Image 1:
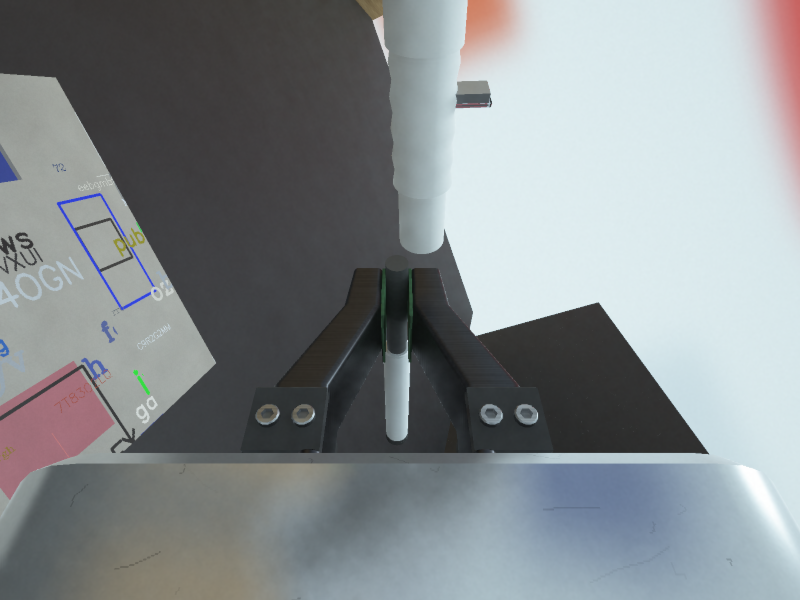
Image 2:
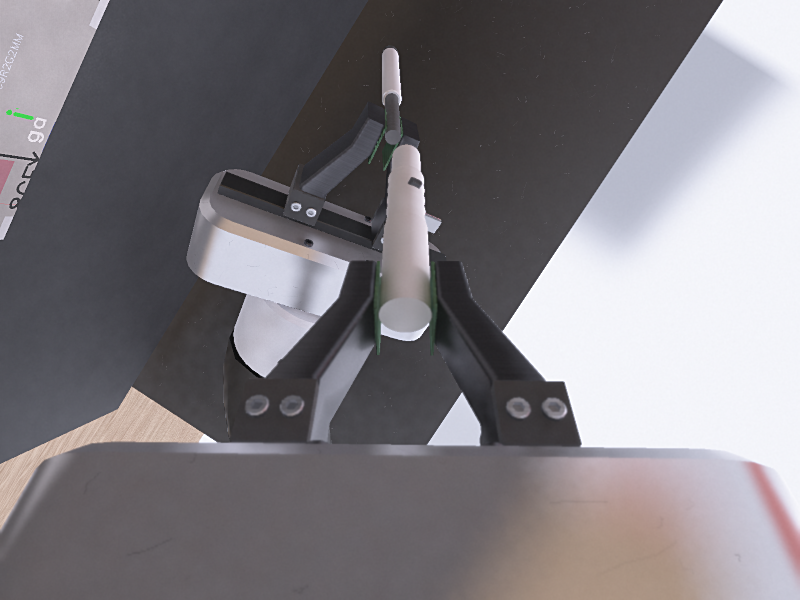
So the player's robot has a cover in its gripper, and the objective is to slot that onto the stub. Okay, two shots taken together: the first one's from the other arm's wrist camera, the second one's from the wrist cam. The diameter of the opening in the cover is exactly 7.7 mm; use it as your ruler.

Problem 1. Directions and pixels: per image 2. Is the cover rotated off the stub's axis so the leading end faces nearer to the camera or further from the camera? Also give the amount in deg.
1° nearer

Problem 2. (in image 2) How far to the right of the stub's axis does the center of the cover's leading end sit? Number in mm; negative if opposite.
6

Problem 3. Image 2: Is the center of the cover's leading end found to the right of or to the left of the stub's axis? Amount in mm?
6 mm right

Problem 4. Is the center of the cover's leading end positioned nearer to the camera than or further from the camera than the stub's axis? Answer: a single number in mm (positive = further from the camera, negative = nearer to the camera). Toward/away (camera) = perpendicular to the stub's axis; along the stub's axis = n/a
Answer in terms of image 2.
5

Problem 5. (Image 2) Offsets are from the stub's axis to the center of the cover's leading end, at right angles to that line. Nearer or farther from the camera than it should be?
farther

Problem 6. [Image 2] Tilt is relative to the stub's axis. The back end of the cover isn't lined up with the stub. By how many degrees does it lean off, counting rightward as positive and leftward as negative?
-2°

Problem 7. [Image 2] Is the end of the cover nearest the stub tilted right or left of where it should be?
right
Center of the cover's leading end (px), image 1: (421, 239)
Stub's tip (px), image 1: (396, 263)
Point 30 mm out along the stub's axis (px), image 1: (396, 179)
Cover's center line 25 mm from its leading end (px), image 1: (422, 165)
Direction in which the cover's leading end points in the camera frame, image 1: [0.03, 0.66, 0.75]
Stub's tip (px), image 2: (393, 137)
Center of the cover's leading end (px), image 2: (406, 157)
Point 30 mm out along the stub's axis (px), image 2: (394, 170)
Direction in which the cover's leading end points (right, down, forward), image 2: [0.02, -0.71, 0.71]
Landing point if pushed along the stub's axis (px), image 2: (405, 146)
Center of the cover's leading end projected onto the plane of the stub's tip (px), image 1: (420, 266)

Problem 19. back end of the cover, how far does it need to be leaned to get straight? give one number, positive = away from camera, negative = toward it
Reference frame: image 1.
+2°

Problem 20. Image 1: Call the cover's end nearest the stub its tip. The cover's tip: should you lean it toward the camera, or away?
toward
